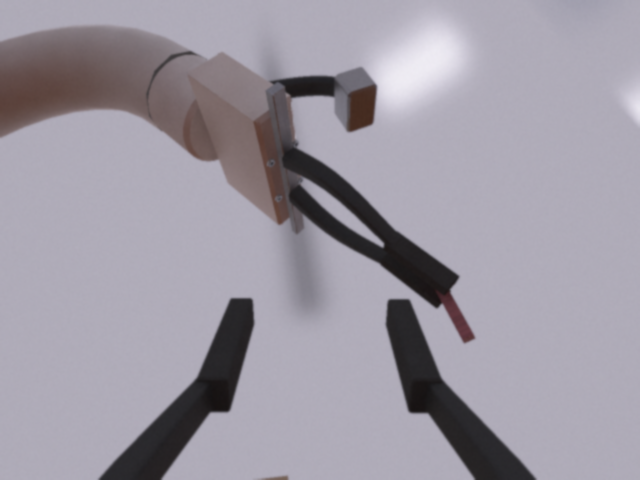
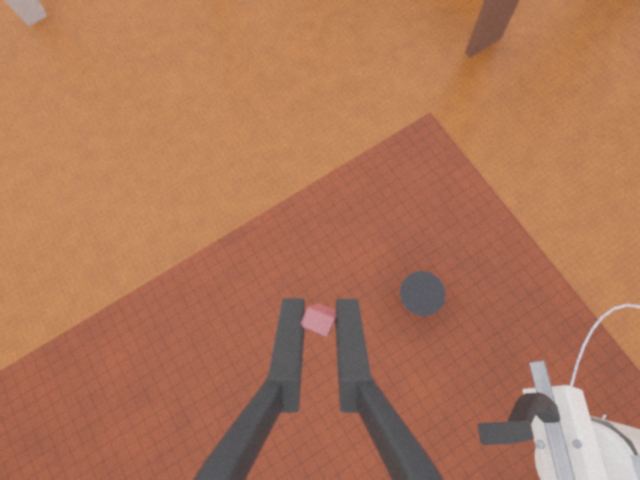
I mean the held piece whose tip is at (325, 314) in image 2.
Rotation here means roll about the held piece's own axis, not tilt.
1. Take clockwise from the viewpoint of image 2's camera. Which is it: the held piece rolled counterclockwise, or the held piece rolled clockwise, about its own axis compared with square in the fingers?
Clockwise
